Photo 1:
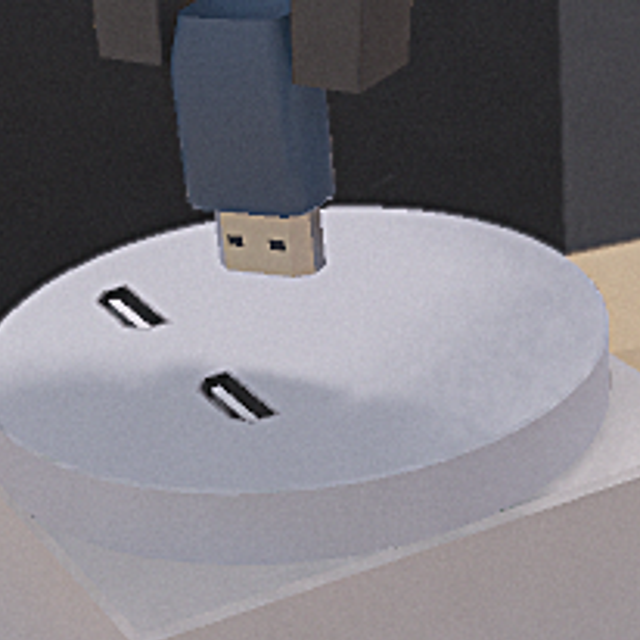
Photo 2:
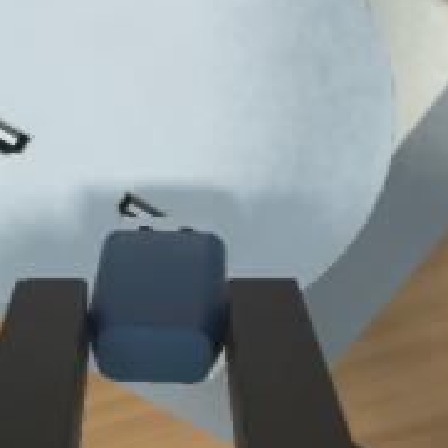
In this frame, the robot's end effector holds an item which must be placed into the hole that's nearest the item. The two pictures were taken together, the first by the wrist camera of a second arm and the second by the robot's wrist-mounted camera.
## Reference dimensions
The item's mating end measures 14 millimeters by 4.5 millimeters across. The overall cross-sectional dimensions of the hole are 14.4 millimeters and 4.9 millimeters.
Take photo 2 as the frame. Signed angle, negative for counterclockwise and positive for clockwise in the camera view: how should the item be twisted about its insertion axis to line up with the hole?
33°
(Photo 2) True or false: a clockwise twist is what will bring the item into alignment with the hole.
True
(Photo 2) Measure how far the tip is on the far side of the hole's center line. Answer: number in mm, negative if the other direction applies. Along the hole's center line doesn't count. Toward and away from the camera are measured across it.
-7.9
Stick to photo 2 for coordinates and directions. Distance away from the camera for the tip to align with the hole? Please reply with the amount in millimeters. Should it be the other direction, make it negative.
7.9
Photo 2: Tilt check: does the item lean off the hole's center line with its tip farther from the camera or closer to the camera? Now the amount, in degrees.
farther, 1 degree
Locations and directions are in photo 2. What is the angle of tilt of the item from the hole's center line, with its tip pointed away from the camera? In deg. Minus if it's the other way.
1
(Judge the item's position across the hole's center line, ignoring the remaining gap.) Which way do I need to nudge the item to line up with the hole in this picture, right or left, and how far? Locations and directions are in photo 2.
Left, 1.9 mm
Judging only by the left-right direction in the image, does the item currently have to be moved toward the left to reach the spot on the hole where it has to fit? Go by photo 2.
Yes
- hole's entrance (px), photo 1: (233, 398)
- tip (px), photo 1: (269, 268)
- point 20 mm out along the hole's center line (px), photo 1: (217, 251)
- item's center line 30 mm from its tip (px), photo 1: (242, 31)
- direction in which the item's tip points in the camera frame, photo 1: [0.14, 0.84, 0.52]
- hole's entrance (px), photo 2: (156, 224)
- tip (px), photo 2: (167, 229)
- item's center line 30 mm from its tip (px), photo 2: (154, 342)
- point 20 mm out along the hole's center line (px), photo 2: (152, 291)
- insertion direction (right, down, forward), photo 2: [0.03, -0.35, 0.94]
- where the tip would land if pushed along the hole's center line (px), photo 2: (169, 184)
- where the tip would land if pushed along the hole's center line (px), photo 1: (279, 374)
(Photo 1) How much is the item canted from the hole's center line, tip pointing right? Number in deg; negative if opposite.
1
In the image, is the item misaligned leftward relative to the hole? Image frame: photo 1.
No
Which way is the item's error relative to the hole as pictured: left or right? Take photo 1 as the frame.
Right
